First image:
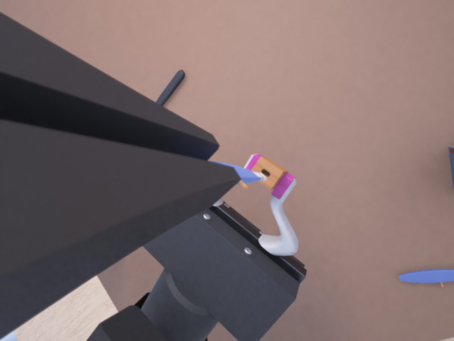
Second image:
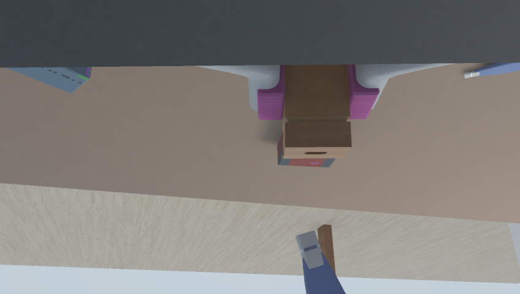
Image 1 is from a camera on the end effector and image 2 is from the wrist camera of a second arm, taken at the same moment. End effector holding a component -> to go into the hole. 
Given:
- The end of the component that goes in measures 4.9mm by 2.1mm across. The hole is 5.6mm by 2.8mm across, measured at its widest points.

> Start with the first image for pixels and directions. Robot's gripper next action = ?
Tilt the component's tail end 17.1° right and 4.3° down in the image, pivoting on its tip. Shift the component 2.6 mm left and 1.9 mm up in the image. Then slide it straight in.
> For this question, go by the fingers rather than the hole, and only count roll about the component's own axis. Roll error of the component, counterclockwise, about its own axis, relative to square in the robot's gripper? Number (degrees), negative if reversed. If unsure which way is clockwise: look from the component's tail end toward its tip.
16.6
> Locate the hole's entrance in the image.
[265, 172]
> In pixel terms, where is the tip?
[262, 176]
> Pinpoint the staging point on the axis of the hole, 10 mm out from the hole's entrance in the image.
[261, 172]
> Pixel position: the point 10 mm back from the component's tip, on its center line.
[251, 175]
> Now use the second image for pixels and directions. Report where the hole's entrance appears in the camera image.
[315, 153]
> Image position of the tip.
[304, 233]
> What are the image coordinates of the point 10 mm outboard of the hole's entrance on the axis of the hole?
[317, 193]
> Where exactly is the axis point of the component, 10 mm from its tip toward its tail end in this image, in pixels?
[318, 275]
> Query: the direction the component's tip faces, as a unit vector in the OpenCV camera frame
[-0.29, -0.90, 0.33]
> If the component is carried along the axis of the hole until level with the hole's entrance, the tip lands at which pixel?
[302, 153]
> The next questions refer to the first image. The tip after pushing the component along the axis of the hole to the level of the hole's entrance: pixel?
[270, 176]
